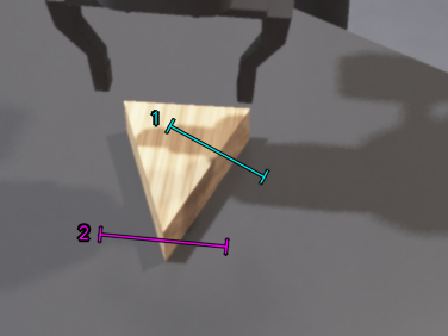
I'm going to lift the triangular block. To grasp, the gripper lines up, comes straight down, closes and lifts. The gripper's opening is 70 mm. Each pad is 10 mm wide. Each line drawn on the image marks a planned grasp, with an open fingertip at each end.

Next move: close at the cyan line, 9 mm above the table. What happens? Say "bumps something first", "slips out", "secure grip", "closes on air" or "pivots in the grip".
bumps something first
